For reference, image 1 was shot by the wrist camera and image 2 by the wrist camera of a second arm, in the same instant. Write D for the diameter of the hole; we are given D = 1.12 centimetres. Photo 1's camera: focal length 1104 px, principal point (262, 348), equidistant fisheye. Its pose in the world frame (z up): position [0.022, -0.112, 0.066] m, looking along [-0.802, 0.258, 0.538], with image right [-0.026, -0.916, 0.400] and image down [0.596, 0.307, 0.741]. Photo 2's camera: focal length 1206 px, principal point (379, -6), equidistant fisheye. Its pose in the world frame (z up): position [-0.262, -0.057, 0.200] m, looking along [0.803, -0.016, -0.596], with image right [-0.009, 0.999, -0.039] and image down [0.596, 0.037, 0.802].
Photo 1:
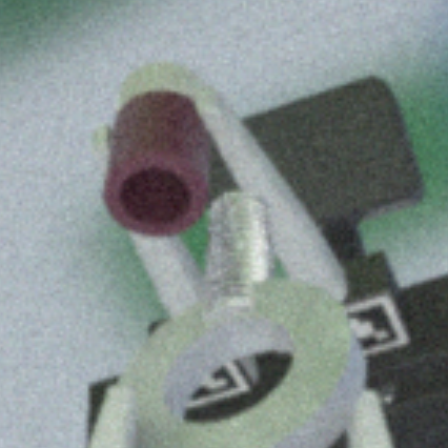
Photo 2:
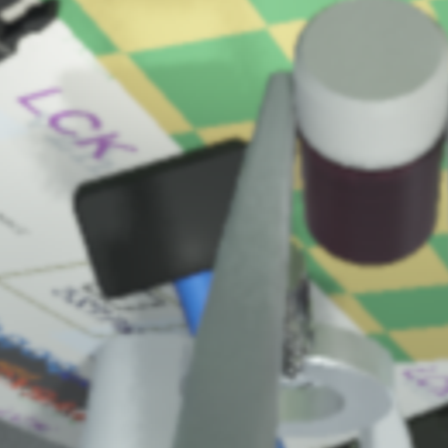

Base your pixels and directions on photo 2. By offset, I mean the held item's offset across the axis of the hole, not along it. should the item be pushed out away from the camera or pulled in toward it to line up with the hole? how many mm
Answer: pushed out away from the camera, 3.3 mm

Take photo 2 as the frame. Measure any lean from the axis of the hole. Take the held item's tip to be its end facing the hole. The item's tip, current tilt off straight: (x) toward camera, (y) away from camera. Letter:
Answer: x

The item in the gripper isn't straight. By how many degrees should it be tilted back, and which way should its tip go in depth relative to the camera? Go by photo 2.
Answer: 2°, tip away from the camera

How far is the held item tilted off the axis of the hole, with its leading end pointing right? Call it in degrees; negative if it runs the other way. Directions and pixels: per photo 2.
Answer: -1
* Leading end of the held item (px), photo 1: (241, 216)
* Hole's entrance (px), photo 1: (155, 197)
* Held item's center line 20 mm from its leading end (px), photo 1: (239, 299)
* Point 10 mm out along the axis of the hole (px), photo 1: (151, 236)
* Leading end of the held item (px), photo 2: (267, 265)
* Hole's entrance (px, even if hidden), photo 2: (371, 210)
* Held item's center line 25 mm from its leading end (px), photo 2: (281, 349)
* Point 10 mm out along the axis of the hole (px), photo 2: (370, 253)
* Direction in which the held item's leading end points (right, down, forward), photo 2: [0.00, -0.66, -0.75]
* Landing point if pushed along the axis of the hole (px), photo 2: (264, 238)
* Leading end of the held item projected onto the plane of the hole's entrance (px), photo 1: (241, 192)

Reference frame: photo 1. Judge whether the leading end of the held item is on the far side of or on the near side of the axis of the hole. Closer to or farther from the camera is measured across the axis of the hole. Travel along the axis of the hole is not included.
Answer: Near side

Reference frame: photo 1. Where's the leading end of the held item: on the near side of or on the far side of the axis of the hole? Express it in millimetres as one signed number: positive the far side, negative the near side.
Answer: -1.7
